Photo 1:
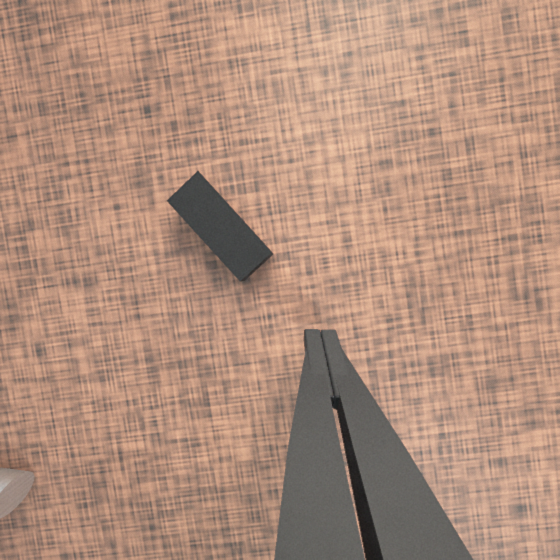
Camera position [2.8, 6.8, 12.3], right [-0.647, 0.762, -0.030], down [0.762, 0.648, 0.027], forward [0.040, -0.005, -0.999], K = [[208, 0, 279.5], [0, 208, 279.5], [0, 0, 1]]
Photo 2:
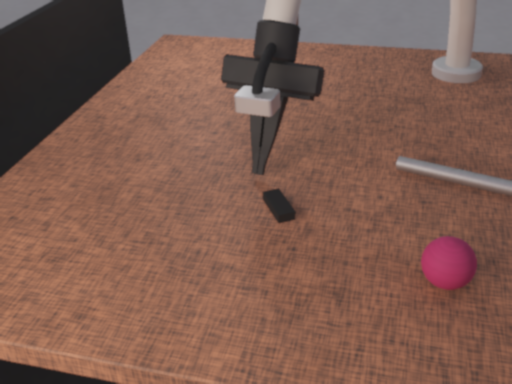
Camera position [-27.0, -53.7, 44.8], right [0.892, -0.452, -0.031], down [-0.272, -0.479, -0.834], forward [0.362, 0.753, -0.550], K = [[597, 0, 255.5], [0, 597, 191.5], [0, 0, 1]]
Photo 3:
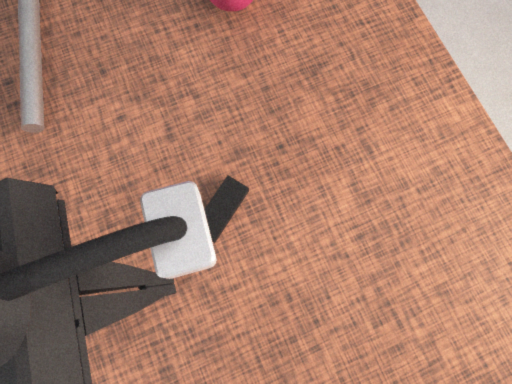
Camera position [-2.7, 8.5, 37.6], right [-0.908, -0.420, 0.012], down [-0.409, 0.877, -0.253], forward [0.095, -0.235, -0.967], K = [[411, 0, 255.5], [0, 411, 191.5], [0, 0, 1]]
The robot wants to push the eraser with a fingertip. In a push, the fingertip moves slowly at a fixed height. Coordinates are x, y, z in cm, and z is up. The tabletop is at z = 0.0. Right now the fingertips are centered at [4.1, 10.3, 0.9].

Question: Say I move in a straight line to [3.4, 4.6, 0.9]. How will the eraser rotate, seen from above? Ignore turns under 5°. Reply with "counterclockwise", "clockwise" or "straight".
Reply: straight
